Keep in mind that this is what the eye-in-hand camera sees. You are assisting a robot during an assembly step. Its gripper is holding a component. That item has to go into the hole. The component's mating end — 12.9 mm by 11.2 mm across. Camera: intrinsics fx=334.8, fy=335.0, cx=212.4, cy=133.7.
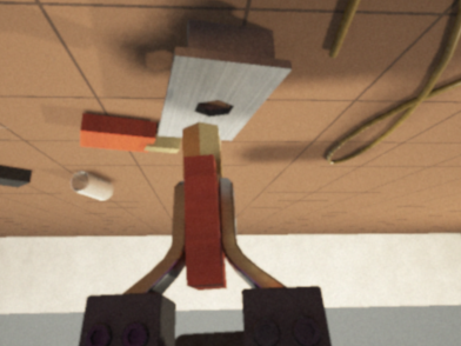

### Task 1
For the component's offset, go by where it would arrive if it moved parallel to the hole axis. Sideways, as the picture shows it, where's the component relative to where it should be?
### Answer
Too far left
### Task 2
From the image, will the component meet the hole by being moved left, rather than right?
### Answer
No
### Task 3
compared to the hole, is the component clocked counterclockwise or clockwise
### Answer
counterclockwise
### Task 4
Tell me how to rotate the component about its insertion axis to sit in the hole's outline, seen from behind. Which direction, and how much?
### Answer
Clockwise, 17.9 degrees
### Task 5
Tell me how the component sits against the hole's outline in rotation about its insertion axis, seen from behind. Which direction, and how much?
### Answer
Counterclockwise, 17.9 degrees
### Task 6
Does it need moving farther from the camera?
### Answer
Yes.
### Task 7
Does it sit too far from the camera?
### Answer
No.
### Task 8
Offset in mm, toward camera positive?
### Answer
3.4 mm
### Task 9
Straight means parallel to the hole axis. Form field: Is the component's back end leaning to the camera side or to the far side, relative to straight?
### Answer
The back end leans 7.8° to the camera side.
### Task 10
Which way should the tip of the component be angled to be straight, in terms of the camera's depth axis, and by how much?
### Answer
Toward the camera, 7.8°
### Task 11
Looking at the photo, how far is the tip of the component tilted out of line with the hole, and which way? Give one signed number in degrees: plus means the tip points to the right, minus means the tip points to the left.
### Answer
-2.7°
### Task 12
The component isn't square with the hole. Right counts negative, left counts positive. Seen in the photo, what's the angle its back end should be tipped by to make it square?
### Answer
2.7°
